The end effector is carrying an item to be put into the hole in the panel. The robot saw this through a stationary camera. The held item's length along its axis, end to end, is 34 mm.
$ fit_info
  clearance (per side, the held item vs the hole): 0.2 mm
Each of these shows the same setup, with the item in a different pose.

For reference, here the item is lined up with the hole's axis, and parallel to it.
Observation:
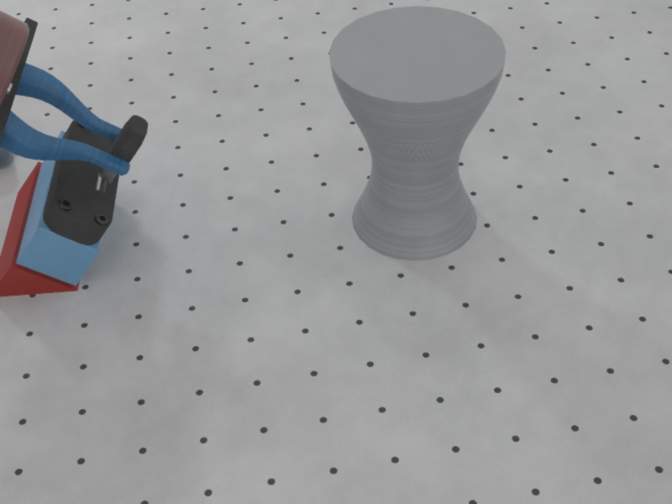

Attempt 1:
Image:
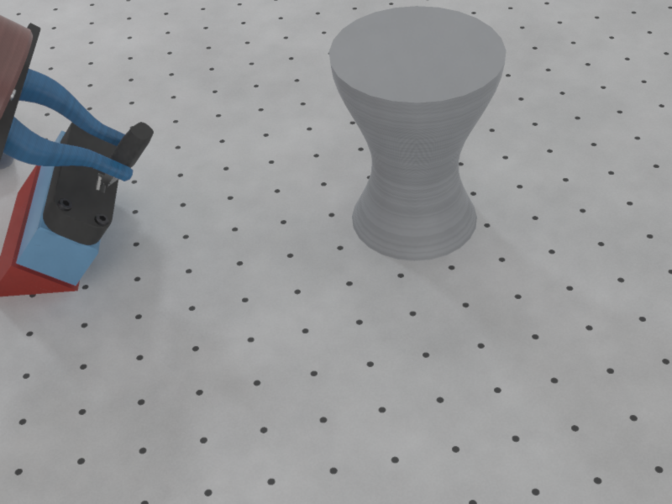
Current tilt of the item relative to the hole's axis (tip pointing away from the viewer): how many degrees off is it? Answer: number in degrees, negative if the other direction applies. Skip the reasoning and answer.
0
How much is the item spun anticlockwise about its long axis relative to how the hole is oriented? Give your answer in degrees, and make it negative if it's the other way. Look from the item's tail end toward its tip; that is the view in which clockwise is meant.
-28
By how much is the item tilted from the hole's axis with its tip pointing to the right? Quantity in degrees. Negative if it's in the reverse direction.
0
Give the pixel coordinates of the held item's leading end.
[110, 179]
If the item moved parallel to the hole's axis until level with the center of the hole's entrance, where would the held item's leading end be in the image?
[105, 186]

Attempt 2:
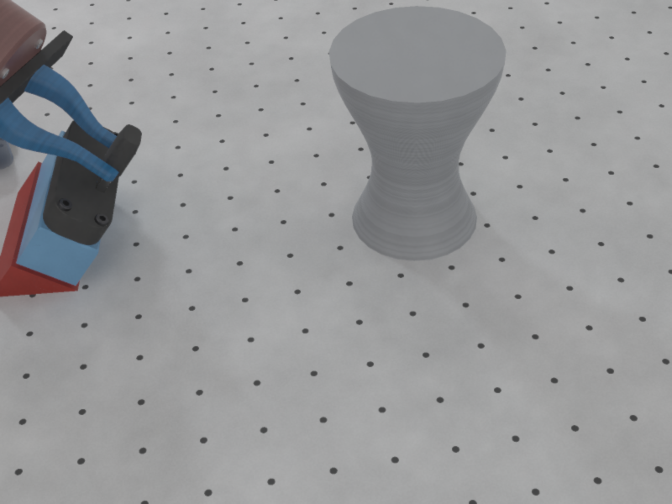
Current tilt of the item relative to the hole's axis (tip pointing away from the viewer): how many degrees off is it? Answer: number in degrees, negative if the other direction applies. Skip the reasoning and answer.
0
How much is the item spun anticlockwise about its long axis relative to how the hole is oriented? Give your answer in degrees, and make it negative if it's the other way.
0
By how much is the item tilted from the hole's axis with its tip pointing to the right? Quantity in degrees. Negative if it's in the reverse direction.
0
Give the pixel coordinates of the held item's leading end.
[101, 182]
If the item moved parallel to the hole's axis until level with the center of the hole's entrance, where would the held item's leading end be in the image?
[101, 182]
